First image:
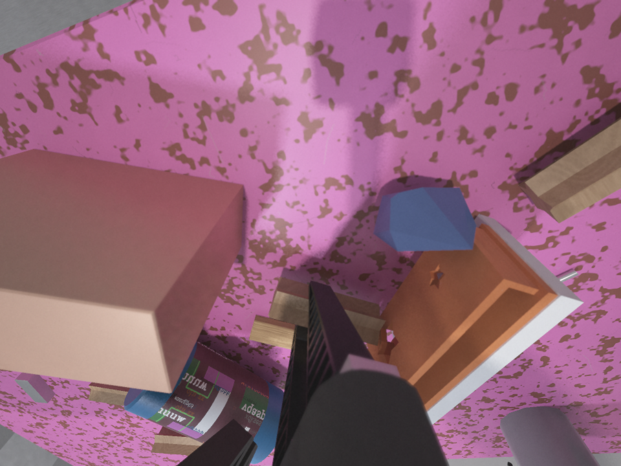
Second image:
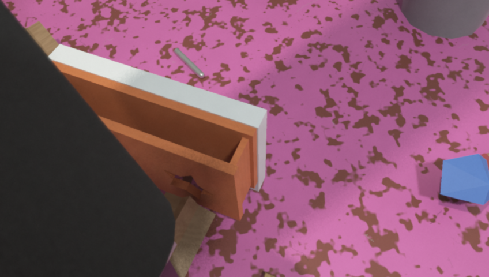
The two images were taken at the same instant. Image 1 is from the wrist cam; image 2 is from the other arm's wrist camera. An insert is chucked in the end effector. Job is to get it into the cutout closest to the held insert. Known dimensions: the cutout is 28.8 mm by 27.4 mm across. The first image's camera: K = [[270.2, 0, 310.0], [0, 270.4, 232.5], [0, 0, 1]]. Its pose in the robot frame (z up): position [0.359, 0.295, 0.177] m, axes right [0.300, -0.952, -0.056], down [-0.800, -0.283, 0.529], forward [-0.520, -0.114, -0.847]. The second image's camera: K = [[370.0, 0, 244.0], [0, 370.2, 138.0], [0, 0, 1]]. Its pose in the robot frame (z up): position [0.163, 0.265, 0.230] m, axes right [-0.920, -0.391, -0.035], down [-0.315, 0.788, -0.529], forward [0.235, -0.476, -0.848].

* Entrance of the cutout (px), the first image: (387, 341)
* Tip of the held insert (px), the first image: (375, 325)
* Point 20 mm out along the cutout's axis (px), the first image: (358, 334)
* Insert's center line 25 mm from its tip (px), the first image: (342, 316)
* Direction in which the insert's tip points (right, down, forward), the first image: [0.95, 0.29, 0.12]
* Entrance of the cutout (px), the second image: (187, 185)
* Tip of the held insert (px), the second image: (191, 205)
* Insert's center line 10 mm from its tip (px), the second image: (182, 222)
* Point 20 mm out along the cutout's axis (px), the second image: (168, 221)
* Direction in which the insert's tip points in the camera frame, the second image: [0.40, -0.79, 0.47]
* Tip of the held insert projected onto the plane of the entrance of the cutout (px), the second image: (195, 197)
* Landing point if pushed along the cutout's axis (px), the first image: (382, 327)

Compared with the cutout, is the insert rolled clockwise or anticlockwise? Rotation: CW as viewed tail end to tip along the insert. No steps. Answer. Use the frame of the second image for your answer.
Anticlockwise

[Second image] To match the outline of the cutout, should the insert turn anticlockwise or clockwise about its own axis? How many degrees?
Clockwise, 11°

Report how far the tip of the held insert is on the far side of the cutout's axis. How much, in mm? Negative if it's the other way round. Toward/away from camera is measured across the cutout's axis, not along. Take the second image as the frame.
11

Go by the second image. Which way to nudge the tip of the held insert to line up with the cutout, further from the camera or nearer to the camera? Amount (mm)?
Nearer, 11 mm
